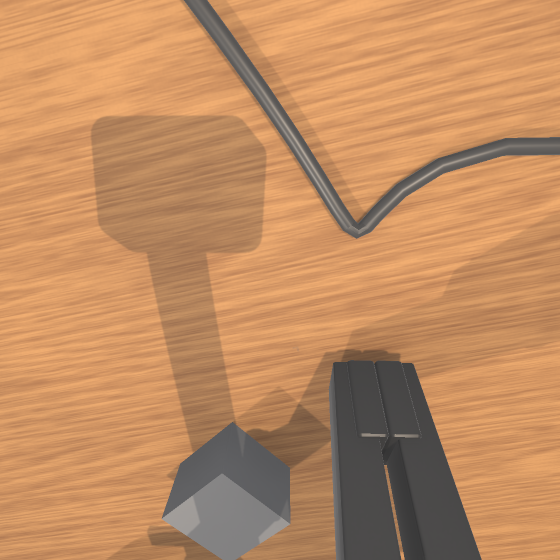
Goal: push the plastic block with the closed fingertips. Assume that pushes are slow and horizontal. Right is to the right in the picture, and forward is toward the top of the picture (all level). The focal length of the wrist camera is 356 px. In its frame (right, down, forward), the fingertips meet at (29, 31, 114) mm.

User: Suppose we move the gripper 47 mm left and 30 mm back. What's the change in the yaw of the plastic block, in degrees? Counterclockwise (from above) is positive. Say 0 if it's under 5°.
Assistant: 46

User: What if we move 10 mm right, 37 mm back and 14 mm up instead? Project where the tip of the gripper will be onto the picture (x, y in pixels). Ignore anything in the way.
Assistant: (399, 502)

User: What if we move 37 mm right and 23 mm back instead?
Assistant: (471, 435)
